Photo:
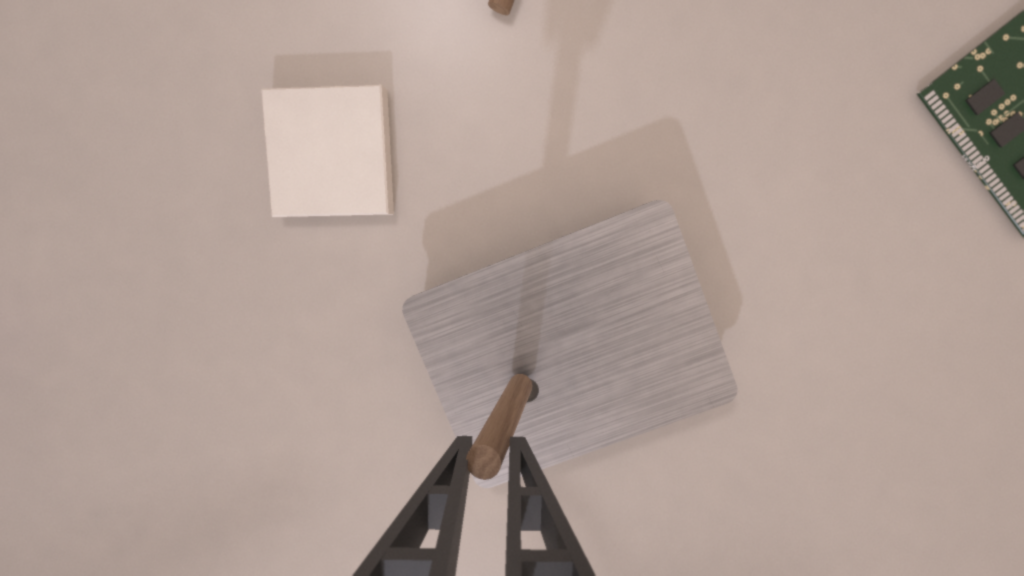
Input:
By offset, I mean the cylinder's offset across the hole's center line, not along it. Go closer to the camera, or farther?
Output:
Farther.
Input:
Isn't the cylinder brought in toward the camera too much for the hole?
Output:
Yes
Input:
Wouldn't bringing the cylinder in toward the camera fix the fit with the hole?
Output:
No
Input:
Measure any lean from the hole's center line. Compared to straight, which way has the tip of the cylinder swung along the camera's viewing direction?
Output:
Away from the camera
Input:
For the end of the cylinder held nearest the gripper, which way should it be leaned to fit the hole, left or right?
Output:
right
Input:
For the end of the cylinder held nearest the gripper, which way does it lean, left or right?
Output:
left
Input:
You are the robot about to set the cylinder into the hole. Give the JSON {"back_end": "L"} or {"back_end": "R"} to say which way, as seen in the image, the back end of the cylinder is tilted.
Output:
{"back_end": "L"}
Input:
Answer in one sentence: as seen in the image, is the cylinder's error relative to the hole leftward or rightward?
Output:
Its error is leftward.
